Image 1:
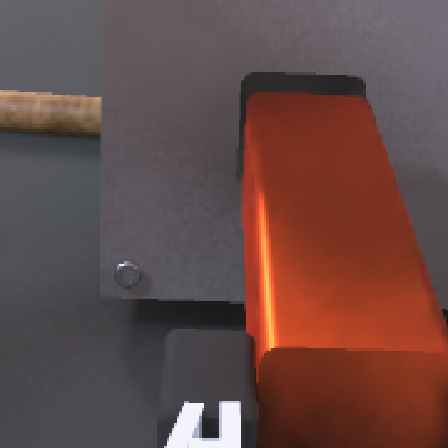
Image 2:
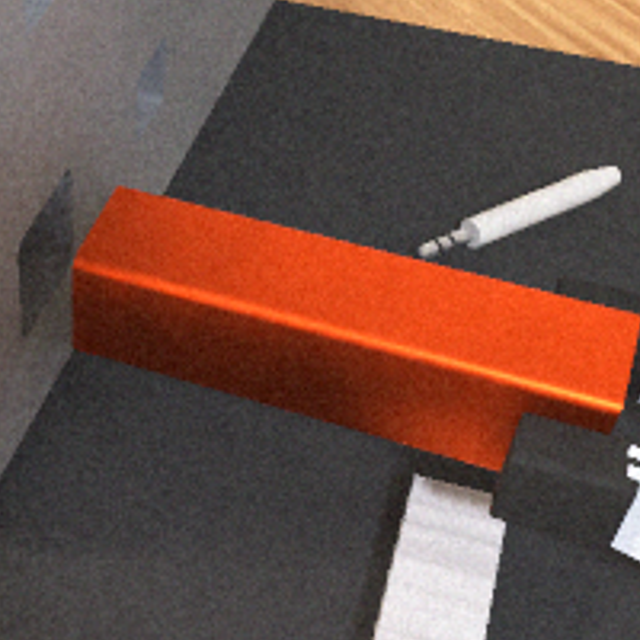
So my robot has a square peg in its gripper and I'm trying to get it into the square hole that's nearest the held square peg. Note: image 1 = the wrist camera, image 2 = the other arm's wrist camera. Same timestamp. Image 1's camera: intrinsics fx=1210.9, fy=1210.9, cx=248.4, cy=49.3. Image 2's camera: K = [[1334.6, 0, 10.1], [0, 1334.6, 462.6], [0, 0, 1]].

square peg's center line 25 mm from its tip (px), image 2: (235, 305)
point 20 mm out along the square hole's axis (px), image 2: (154, 284)
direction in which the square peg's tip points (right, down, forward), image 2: [-0.91, -0.29, 0.29]
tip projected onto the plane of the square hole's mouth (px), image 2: (47, 254)
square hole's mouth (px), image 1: (301, 132)
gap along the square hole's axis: 9.3 mm
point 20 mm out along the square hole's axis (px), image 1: (307, 174)
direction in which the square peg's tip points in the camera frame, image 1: [-0.02, -0.29, 0.96]
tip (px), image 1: (305, 152)
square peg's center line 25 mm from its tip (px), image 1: (315, 210)
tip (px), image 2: (96, 267)
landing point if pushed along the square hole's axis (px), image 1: (302, 133)

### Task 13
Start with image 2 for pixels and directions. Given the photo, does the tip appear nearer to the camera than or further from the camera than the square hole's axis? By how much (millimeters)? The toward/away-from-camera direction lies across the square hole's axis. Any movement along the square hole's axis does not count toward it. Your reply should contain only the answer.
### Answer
further, 0.4 mm
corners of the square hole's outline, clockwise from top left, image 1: (241, 71), (367, 76), (358, 192), (236, 187)
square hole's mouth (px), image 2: (46, 255)
